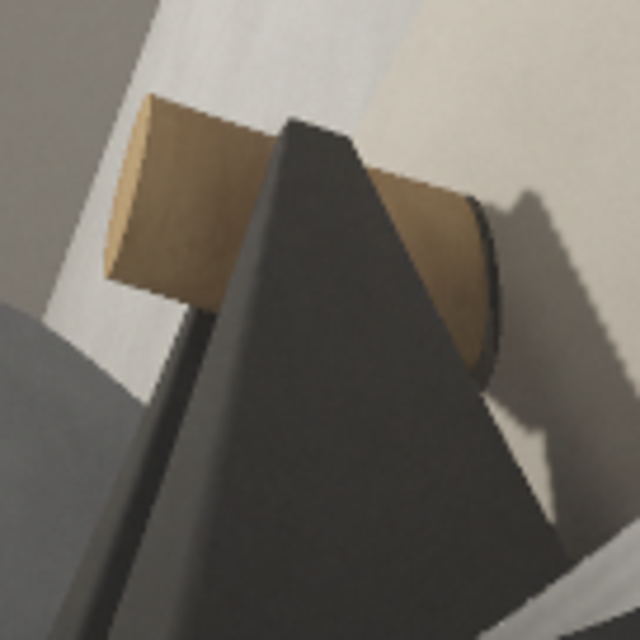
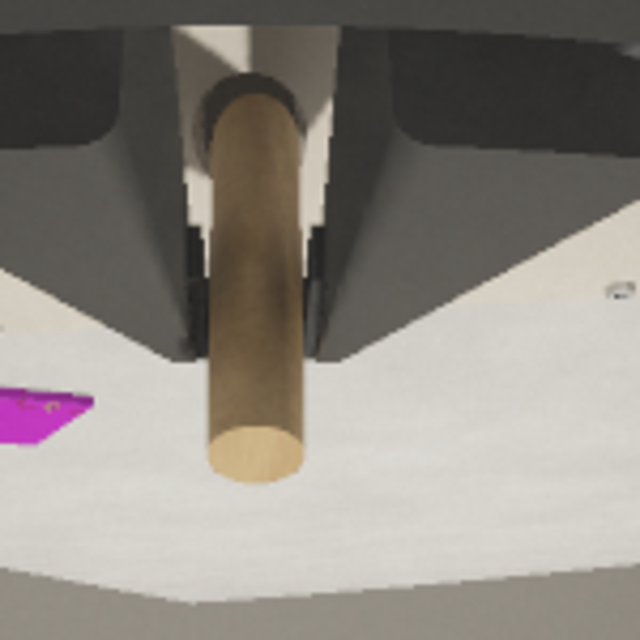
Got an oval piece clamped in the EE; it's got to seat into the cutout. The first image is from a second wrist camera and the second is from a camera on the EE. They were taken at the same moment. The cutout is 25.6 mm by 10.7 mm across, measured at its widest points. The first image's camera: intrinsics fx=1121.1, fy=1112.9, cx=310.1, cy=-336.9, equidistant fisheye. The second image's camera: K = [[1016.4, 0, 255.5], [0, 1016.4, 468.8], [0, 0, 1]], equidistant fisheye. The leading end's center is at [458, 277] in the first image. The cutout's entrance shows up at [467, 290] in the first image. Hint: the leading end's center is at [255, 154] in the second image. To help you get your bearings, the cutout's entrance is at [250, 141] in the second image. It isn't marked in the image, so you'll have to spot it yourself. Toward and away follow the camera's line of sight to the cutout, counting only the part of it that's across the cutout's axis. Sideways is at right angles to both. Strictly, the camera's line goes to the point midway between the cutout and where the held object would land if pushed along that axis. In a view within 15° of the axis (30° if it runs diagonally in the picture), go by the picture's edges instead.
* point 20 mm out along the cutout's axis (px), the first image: [278, 244]
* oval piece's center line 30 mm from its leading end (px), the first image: [179, 196]
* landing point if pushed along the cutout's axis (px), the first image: [463, 278]

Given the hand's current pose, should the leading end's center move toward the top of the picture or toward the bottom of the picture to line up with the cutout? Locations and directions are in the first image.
down

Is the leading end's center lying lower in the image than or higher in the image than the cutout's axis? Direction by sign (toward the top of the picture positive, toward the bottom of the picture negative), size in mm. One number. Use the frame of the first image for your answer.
+1.1

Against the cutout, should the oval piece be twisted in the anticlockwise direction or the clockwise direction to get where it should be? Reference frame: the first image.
anticlockwise

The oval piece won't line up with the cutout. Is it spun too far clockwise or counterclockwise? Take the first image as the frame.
It's spun 2° too far clockwise.
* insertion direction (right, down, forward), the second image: [-0.05, -0.98, 0.20]
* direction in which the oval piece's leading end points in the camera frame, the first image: [0.91, 0.39, 0.12]

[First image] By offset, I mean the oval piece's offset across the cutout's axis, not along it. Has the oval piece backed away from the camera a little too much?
Yes
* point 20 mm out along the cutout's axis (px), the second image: [260, 307]
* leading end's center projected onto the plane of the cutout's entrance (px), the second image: [255, 150]

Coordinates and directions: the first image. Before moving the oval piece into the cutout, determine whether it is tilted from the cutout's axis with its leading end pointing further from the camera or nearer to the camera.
further
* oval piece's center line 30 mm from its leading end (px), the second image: [255, 409]

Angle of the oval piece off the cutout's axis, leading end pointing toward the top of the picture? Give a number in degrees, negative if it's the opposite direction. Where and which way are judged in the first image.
-1

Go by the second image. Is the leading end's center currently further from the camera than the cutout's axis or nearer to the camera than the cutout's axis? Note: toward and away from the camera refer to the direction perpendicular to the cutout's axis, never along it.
further

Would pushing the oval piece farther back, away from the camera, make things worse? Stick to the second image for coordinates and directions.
Yes

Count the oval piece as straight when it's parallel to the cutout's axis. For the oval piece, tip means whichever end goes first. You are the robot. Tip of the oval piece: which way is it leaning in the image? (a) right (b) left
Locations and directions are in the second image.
a

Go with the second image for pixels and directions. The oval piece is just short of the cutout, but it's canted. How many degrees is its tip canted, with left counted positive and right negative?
-3°
